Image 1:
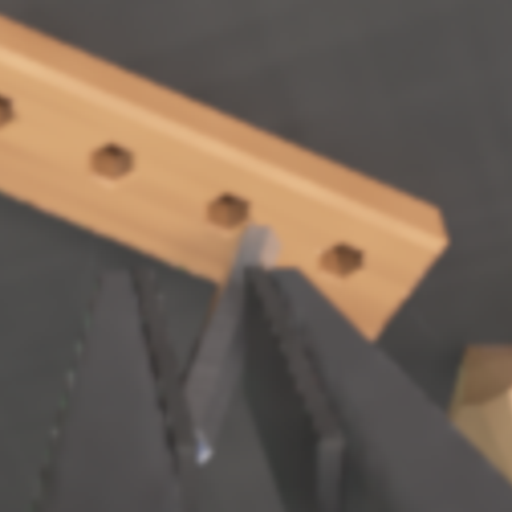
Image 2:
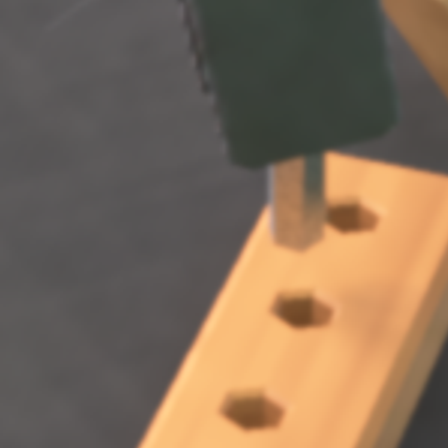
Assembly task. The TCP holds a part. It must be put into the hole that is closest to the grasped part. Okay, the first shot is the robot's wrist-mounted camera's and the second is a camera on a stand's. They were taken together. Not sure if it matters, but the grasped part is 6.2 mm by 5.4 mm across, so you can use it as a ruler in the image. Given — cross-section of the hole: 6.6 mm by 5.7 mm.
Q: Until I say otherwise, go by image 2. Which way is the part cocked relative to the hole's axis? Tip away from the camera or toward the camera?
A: Away

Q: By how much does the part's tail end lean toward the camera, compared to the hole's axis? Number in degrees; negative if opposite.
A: 15

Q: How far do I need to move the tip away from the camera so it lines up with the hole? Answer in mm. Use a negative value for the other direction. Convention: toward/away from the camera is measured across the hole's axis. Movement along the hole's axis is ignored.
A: -3.8

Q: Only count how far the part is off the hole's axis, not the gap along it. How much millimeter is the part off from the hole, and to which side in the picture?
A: 1.5 mm to the left

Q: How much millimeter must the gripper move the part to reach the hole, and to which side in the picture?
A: 1.5 mm to the right

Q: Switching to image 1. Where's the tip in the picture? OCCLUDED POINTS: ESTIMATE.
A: (259, 240)

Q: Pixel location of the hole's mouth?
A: (228, 214)

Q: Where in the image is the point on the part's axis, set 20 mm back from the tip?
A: (230, 319)

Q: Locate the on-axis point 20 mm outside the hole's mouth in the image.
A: (234, 304)

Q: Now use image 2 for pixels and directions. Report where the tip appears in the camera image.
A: (296, 233)

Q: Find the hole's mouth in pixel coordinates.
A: (305, 308)

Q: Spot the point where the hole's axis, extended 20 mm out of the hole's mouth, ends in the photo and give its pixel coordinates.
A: (316, 147)

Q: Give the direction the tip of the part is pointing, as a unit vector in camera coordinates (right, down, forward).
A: [0.01, 0.66, 0.75]

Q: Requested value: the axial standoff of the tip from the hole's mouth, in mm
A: 6.7 mm

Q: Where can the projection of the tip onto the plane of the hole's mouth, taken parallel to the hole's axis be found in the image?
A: (293, 286)

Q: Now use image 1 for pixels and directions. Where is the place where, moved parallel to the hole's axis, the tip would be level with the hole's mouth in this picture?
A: (256, 212)

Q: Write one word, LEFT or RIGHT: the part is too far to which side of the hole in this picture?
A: RIGHT
